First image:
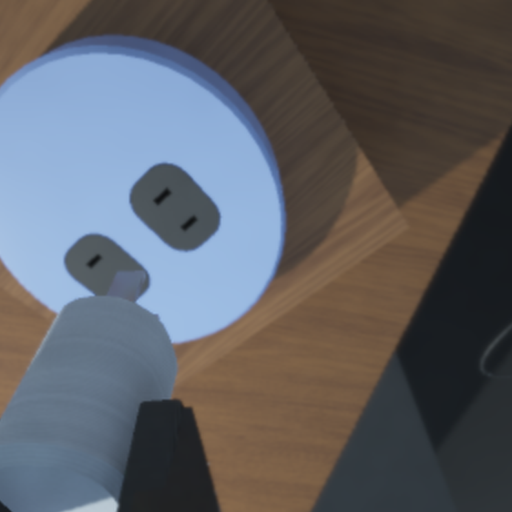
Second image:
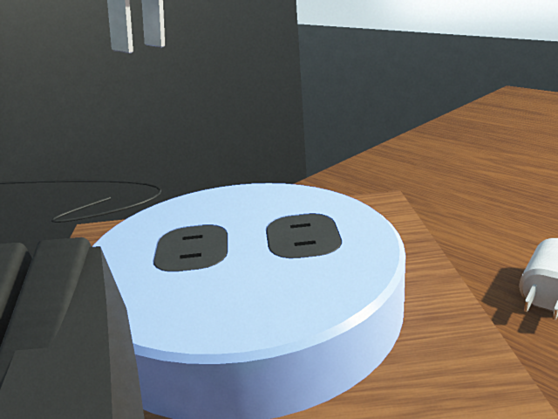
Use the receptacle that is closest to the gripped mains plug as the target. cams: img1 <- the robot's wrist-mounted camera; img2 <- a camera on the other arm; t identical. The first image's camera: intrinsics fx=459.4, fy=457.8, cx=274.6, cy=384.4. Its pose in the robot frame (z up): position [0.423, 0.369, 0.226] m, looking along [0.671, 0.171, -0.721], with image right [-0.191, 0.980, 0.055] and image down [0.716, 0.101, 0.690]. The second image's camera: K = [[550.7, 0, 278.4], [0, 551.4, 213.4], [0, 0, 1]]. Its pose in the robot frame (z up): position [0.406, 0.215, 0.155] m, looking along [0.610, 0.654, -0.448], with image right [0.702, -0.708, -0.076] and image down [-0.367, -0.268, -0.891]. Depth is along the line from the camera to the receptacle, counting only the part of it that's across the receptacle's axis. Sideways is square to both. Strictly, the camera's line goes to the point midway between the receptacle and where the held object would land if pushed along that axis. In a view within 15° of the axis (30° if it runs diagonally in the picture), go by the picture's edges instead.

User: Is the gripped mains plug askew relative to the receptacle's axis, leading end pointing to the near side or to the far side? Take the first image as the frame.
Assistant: Near side
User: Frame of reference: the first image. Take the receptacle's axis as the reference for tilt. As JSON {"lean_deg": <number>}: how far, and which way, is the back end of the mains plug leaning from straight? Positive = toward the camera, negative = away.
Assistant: {"lean_deg": -6}
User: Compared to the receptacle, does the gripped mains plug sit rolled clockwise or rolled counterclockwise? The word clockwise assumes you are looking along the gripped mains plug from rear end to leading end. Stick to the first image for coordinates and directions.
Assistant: Clockwise
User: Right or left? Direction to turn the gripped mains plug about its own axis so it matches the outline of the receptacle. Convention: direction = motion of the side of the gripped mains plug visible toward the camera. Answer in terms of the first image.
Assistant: Left
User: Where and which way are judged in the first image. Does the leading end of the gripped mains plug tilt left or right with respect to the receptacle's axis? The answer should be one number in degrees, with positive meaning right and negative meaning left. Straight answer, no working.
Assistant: 3
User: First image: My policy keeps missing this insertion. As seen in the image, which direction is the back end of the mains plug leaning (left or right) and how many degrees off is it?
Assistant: Left, 3 degrees
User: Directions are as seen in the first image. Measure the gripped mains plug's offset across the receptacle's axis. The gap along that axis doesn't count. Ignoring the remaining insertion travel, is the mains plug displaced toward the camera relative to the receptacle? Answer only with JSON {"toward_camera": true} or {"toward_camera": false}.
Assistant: {"toward_camera": true}
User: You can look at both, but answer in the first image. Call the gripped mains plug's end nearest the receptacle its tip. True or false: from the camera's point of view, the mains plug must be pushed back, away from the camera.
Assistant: True
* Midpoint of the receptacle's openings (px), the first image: (176, 210)
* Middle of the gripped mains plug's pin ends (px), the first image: (140, 295)
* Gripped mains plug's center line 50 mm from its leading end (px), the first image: (70, 478)
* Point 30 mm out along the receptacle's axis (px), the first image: (166, 250)
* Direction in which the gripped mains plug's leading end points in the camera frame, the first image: [0.04, -0.74, 0.67]
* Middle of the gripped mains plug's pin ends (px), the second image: (139, 48)
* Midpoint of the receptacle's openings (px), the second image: (191, 246)
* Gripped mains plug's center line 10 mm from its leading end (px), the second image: (136, 10)
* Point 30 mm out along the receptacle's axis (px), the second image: (177, 164)
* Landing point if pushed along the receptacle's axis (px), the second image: (177, 257)
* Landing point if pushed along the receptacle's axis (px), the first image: (170, 188)
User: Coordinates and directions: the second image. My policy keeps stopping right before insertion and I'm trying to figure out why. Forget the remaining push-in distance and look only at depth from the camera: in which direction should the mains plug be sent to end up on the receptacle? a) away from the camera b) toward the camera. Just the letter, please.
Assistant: a
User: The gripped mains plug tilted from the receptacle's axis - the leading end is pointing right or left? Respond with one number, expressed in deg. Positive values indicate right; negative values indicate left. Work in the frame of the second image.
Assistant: -7
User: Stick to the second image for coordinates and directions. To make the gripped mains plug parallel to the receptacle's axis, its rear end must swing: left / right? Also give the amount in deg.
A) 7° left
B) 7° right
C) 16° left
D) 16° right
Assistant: A
